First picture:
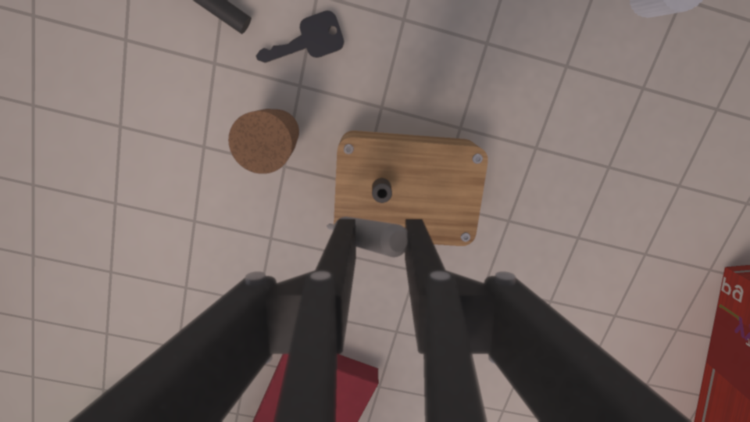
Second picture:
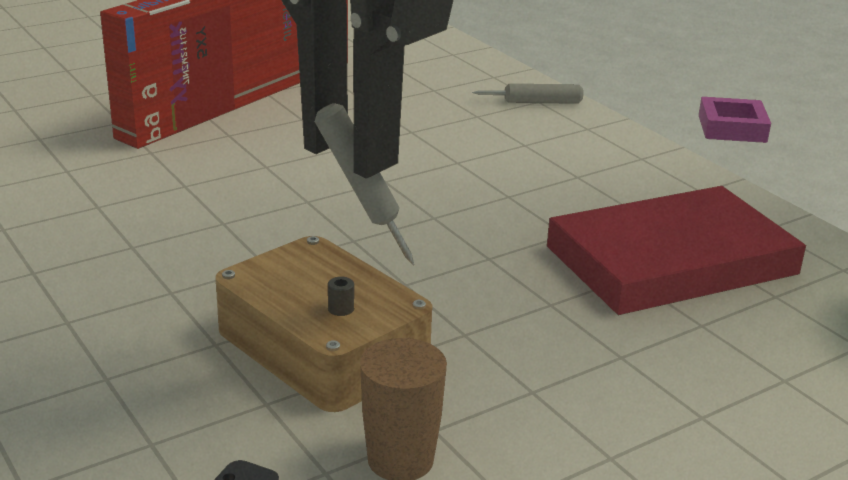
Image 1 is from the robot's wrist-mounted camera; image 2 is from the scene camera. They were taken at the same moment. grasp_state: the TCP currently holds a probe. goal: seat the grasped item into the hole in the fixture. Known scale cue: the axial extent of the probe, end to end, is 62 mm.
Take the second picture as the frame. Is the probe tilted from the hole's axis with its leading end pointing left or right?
Right
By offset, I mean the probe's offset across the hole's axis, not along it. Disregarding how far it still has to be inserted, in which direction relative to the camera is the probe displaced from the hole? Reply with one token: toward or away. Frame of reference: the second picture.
toward
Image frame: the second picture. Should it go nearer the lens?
No
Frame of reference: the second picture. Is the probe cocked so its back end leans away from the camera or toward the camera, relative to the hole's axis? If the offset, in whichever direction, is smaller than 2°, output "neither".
Away
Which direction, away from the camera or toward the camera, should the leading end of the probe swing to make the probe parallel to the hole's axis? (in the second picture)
Away
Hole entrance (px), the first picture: [382, 193]
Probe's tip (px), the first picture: [326, 225]
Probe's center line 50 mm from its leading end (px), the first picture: [379, 237]
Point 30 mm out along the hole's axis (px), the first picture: [384, 214]
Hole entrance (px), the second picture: [340, 282]
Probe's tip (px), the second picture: [413, 265]
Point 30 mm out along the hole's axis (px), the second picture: [340, 208]
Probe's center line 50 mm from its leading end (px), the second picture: [344, 140]
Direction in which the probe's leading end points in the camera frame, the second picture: [0.46, 0.83, 0.31]
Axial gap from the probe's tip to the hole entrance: 13.4 mm
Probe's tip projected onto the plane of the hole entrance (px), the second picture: [412, 297]
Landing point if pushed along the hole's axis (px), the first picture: [329, 216]
